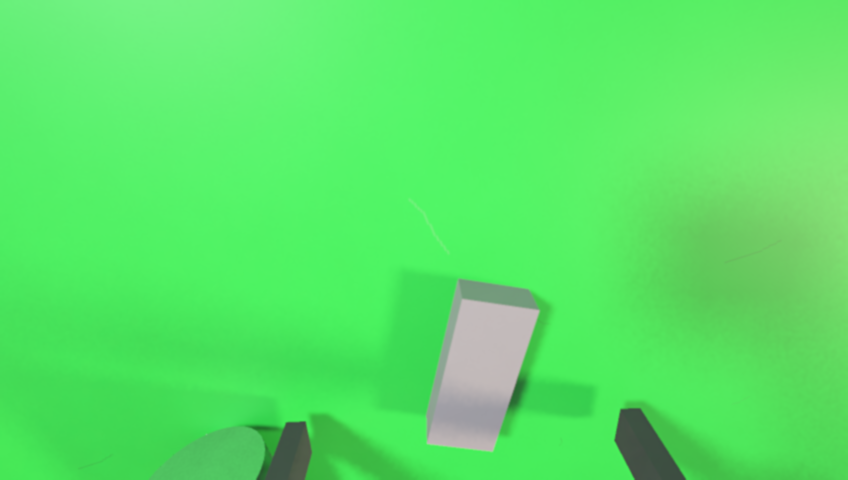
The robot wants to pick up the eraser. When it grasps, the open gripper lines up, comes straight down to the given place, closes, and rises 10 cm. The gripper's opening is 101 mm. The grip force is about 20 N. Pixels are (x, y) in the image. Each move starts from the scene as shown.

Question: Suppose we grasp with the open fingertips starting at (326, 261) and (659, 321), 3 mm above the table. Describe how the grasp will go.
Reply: It's held firmly, and lifts cleanly.

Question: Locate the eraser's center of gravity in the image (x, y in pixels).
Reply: (476, 368)

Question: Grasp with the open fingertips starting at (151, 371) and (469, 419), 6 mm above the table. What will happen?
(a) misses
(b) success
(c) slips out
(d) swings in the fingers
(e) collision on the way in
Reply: e
